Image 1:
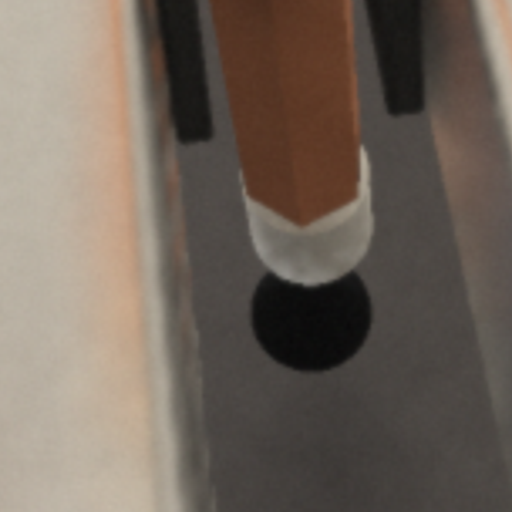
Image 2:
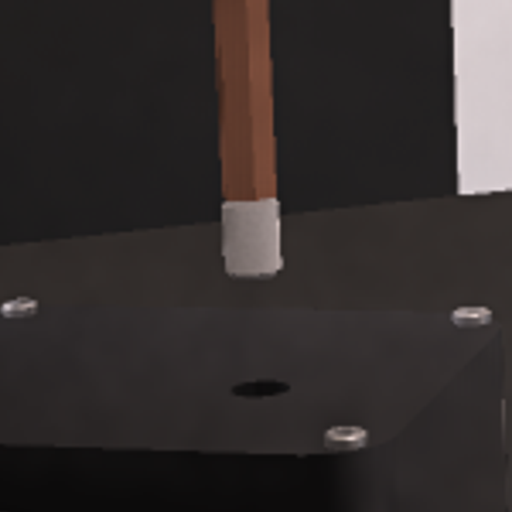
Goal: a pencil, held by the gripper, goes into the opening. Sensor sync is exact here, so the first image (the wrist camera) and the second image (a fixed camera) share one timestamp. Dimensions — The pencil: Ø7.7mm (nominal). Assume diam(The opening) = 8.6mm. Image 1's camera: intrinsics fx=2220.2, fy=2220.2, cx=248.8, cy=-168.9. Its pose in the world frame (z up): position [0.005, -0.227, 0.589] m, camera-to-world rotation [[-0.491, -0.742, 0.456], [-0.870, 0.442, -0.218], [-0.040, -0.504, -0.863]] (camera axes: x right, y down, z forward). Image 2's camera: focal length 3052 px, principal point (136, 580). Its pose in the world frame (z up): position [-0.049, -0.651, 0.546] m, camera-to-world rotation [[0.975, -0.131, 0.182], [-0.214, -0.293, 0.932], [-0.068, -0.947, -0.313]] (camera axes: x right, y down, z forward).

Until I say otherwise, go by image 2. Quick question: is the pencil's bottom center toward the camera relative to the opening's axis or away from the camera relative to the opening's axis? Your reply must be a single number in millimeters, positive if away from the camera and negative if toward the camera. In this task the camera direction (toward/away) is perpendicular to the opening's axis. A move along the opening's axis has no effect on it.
-0.3

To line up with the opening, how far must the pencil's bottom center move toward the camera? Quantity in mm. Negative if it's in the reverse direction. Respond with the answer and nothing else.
-0.3

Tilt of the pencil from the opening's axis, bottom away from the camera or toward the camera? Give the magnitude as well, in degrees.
toward, 2°

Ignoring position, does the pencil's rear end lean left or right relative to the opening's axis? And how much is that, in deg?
right, 1°

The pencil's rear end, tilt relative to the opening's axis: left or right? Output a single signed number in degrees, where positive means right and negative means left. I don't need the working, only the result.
1
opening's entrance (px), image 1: (311, 312)
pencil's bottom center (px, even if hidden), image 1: (312, 231)
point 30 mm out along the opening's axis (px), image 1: (303, 150)
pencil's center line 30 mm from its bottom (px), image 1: (286, 31)
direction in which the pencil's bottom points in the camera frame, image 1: [0.07, 0.50, 0.86]
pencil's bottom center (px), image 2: (253, 276)
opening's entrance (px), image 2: (260, 389)
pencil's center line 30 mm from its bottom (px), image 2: (243, 56)
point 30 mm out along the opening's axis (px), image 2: (247, 176)
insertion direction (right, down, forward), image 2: [0.07, 0.95, 0.31]
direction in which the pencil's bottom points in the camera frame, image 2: [0.06, 0.96, 0.29]
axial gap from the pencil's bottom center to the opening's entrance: 16.2 mm
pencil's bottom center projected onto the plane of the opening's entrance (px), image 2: (260, 389)
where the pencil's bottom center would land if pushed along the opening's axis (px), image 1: (315, 311)
